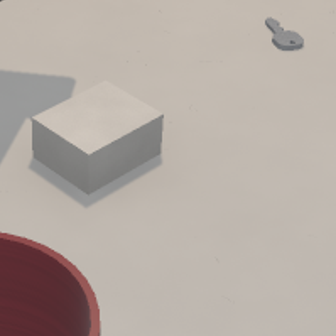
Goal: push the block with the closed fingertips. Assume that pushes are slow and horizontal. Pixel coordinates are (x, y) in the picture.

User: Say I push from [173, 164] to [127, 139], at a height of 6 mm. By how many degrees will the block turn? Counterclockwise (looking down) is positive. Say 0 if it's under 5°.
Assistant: 25
